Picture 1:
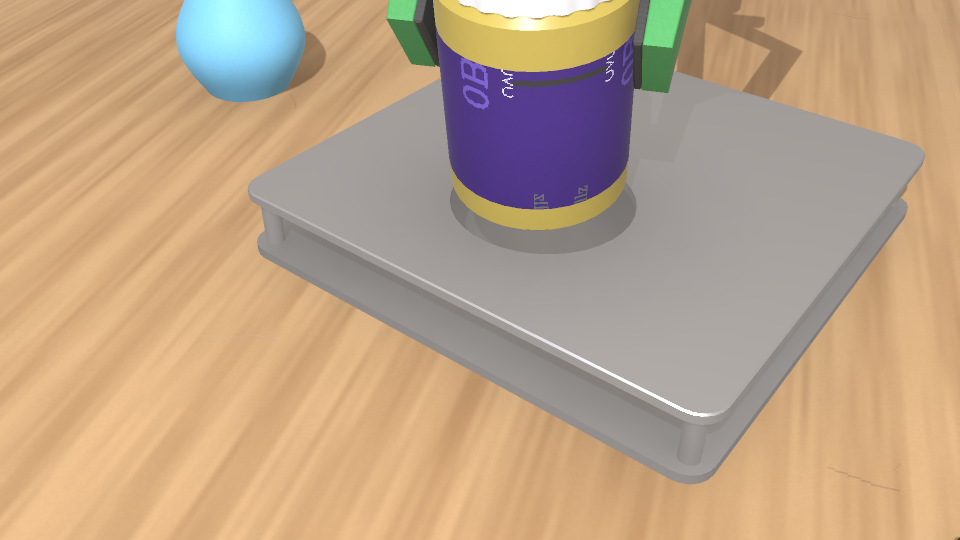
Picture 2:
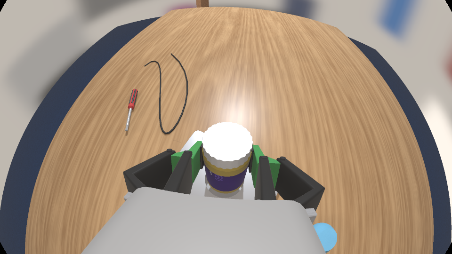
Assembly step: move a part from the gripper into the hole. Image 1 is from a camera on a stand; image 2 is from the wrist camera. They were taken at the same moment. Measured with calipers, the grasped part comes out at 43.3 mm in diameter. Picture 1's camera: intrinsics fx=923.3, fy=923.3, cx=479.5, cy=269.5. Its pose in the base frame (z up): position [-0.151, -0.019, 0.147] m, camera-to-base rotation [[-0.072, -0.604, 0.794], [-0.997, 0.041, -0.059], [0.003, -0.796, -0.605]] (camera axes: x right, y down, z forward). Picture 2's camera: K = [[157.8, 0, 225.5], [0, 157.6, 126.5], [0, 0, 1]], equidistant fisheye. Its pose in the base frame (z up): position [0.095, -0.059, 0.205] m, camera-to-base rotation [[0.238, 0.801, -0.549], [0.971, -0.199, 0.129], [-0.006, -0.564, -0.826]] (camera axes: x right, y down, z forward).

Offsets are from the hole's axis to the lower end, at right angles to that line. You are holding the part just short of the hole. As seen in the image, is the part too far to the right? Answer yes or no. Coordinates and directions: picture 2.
Yes

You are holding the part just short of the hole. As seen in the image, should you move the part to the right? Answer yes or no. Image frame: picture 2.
No

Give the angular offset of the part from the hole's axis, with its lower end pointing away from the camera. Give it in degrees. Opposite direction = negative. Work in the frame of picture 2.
-9

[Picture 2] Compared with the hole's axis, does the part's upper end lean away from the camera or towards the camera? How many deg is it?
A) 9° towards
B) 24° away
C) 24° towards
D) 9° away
D

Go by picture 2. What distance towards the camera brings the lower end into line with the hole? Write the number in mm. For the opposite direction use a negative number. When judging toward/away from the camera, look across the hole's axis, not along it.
0

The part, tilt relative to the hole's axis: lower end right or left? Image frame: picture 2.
left

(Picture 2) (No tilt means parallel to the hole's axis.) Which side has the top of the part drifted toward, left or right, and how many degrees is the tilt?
Right, 2°
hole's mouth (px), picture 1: (542, 199)
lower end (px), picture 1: (538, 175)
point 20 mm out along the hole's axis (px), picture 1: (546, 128)
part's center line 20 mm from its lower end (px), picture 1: (537, 109)
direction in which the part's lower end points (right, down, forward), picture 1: [0.06, 0.69, 0.72]
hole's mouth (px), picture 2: (224, 178)
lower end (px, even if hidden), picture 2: (225, 176)
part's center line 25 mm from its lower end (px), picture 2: (226, 166)
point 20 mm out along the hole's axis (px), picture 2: (224, 173)
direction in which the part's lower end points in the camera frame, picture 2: [-0.03, 0.69, 0.72]
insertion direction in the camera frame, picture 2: [0.01, 0.56, 0.83]
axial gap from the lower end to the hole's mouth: 7 mm
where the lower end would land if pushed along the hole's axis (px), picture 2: (225, 178)
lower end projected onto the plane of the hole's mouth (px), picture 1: (537, 199)
